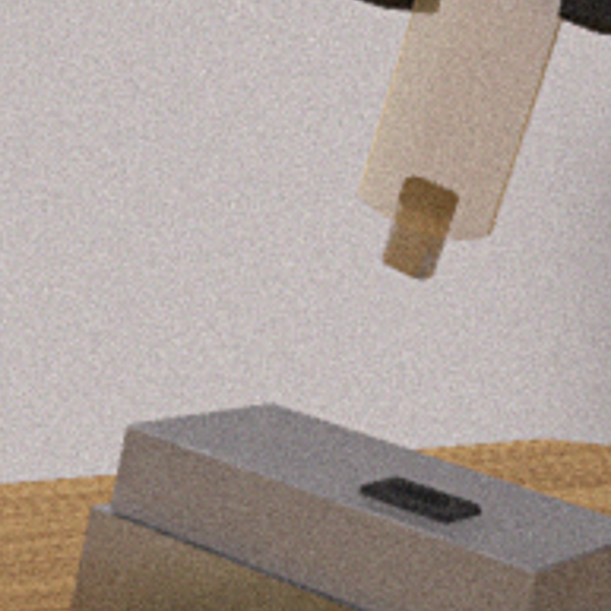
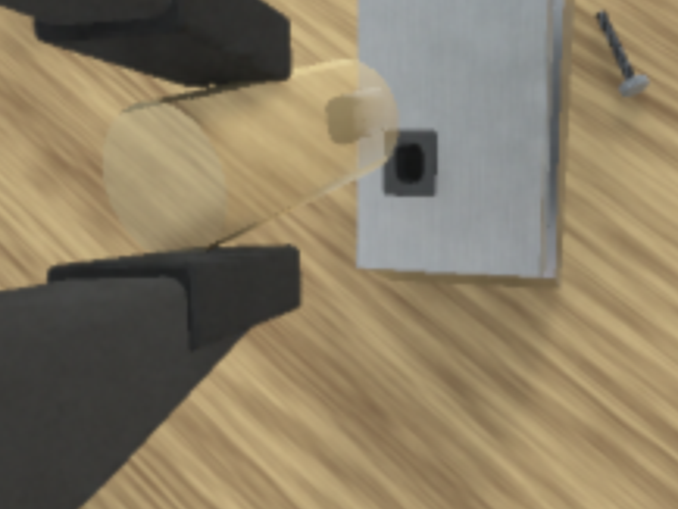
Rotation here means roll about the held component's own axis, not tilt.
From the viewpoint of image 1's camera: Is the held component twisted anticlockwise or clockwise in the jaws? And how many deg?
Clockwise, 2°
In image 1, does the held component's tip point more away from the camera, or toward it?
Away
